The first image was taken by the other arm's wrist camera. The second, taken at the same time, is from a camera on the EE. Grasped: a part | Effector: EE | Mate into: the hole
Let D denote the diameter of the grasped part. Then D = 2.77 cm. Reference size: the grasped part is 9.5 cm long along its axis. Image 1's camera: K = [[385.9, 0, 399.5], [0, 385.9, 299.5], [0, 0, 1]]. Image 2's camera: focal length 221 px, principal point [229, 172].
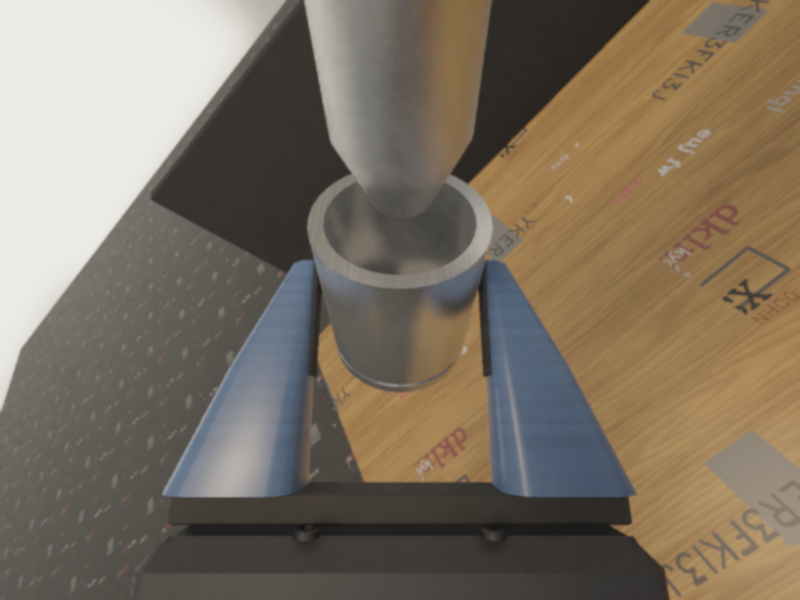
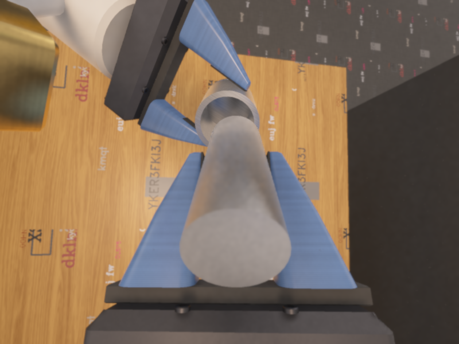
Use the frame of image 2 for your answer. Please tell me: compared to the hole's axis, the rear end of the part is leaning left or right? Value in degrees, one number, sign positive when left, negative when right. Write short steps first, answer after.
Tip at [235, 130]
50 mm back along its center line: [235, 168]
If it were straight, that would be at [236, 171]
The difference has a component of 0.8 px left
At about 2.33 px/mm, that's 0.8 / 2.33 = 0.3 mm
Its rear end leans asin(0.3 / 50) = 0° that way
Answer: 0
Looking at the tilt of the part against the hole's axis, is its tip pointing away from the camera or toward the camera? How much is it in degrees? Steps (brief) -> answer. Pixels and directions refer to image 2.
Tip at [235, 130]
50 mm back along its center line: [235, 168]
If it were straight, that would be at [236, 171]
The difference has a component of 3.3 px toward the camera
At about 2.01 px/mm, that's 3.3 / 2.01 = 1.6 mm
Its rear end leans asin(1.6 / 50) = 2° that way, so its tip points away from the camera
Answer: away, 2 degrees
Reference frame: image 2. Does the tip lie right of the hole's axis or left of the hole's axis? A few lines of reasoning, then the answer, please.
Tip at [235, 130], hole at [227, 124]
Gap along the axis ≈ 0.6 mm
Pushed straight in, it lands at [235, 130]
Its miss has a component of 8.6 px right
Scale that way ≈ 1.61 px/mm
Offset = 8.6 / 1.61 = 5.3 mm
Answer: right
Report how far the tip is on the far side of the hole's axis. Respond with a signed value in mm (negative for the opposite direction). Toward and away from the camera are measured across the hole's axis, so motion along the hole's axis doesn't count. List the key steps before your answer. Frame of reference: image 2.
Image 2: tip at [235, 130], hole at [227, 124]
Image 1: tip at [402, 196], hole at [399, 217]
Let g be the gap along the axis, d the offset away from image 2's camera, and s the offset to the right in image 2
s ≈ 5.3 mm
In image 2 it looks 3.5 mm out along the axis: 0.32 g + 0.95 d - 0.06 s = 3.5
In image 1 it looks 4.7 mm out along the axis: 0.76 g + 0.32 d + 0.56 s = 4.7
Solving: g = 0.7 mm, d = 3.8 mm
Answer: 3.8
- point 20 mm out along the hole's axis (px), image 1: [399, 130]
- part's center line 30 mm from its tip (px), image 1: [399, 50]
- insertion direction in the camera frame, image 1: [0.00, 0.61, 0.79]
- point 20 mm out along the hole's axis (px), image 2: [226, 136]
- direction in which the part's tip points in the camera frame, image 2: [0.03, -0.48, 0.88]
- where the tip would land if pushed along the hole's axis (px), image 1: [402, 198]
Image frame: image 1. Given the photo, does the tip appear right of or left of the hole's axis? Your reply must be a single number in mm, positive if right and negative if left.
0.6
